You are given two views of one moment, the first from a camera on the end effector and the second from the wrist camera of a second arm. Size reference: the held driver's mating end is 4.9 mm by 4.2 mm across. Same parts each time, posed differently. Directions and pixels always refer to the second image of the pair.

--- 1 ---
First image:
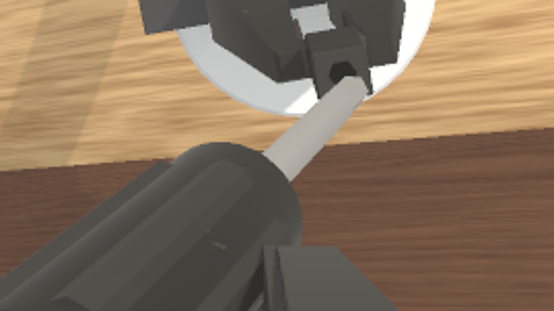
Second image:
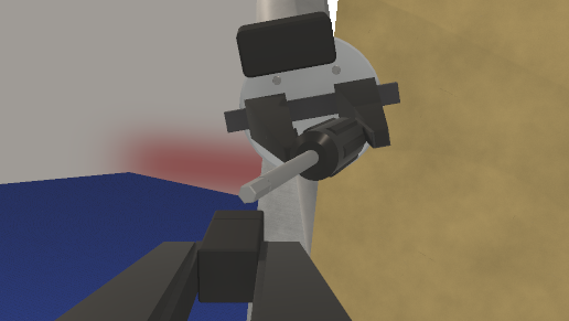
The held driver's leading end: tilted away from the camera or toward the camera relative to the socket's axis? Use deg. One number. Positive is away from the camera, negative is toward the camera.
5
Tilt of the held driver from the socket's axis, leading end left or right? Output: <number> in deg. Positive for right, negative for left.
-19
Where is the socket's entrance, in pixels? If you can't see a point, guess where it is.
(239, 231)
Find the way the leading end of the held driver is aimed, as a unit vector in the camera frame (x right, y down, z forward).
[-0.33, 0.15, -0.93]

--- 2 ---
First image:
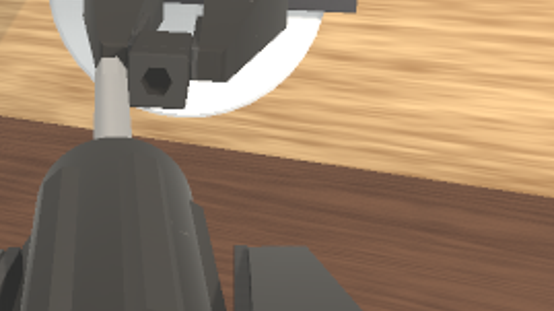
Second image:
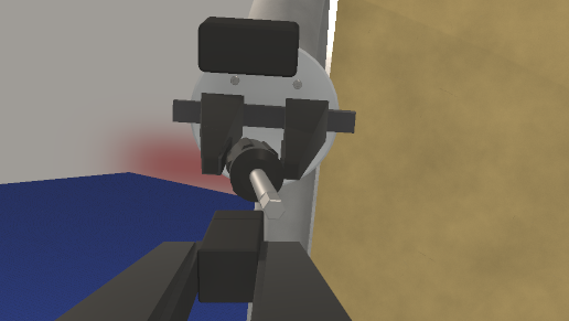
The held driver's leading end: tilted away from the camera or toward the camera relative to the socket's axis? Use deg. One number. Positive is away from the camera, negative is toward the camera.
-5
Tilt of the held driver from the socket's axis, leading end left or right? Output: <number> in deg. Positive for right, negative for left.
6
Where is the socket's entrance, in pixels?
(239, 231)
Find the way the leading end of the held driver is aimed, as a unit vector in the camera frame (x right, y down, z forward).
[0.11, 0.08, -0.99]

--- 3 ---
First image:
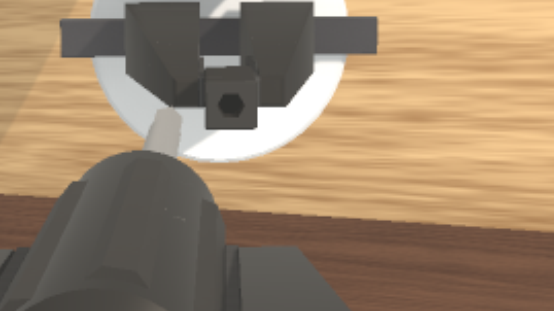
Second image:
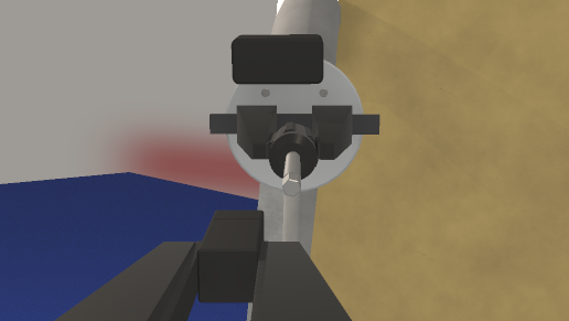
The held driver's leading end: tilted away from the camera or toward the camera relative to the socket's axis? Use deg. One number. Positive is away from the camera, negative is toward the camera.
-2
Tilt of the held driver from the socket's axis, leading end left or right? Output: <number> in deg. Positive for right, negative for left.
-1
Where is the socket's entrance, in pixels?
(239, 231)
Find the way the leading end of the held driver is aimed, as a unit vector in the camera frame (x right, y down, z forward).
[-0.02, 0.12, -0.99]

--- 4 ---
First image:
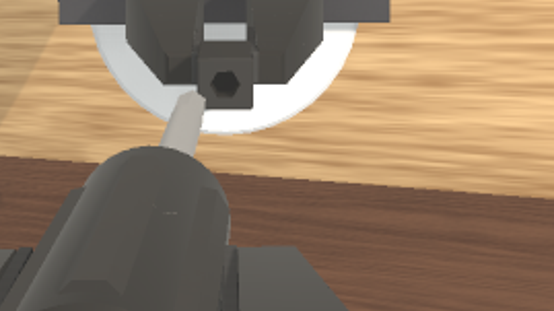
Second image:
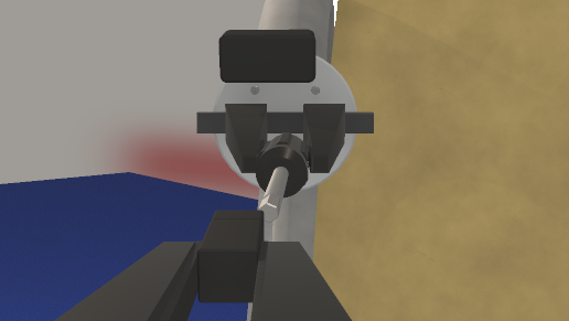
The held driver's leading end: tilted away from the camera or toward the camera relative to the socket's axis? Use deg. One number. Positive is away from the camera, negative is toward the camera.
-2
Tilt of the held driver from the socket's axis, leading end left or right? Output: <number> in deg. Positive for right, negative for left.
-3
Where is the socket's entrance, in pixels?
(239, 231)
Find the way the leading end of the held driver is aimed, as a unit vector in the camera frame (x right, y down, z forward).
[-0.05, 0.12, -0.99]

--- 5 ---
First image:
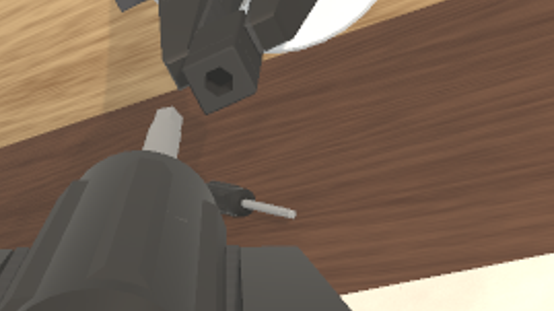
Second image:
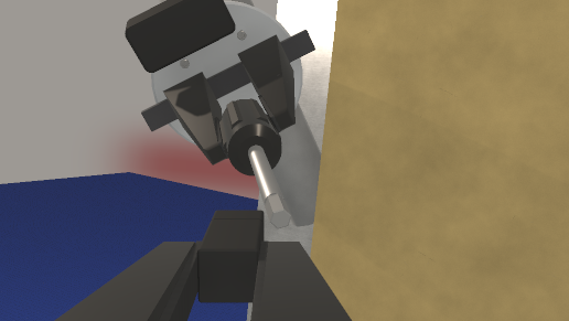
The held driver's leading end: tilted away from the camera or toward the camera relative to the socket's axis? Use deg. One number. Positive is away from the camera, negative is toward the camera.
5
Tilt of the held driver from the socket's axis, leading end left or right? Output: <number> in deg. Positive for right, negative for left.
9
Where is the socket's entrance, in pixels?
(239, 231)
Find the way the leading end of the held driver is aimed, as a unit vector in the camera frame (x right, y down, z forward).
[0.15, 0.26, -0.95]

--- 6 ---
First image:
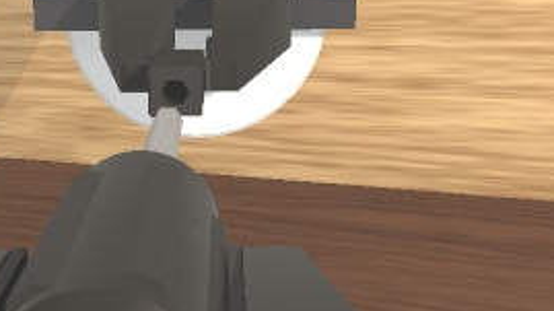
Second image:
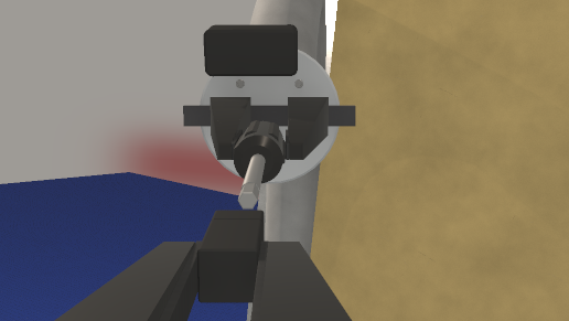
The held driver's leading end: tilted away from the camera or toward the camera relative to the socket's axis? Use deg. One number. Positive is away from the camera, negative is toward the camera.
0
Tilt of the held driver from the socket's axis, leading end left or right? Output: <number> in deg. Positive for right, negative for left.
0
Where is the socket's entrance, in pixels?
(239, 231)
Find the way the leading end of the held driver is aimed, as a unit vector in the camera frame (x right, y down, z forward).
[0.00, 0.16, -0.99]
